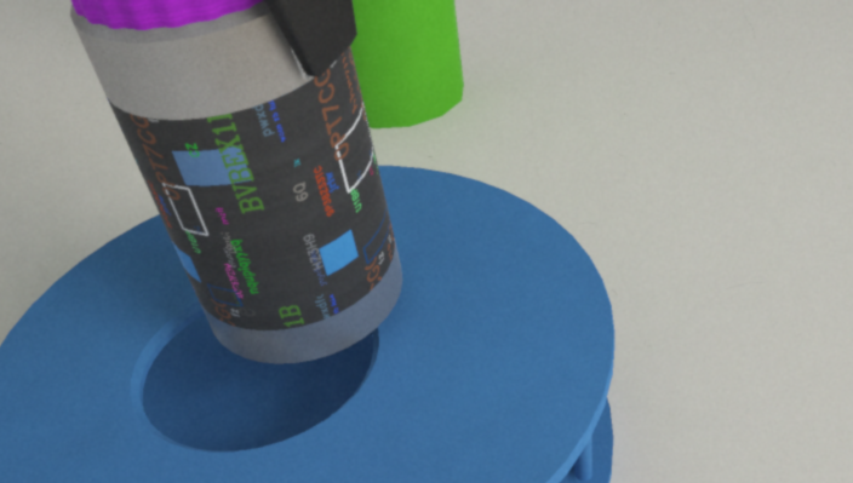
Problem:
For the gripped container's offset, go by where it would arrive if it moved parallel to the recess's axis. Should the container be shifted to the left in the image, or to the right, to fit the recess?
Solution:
It should be shifted to the left.
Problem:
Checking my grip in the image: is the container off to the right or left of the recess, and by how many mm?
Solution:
Right, 19.3 mm
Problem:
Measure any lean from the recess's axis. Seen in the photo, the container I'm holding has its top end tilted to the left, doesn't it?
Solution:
Yes
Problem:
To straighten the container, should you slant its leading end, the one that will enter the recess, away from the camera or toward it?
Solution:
toward
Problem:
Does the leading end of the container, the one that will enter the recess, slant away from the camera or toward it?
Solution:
away
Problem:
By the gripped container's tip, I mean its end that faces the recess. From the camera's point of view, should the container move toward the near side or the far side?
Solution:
Toward the near side.
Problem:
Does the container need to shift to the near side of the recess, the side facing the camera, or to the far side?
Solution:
near
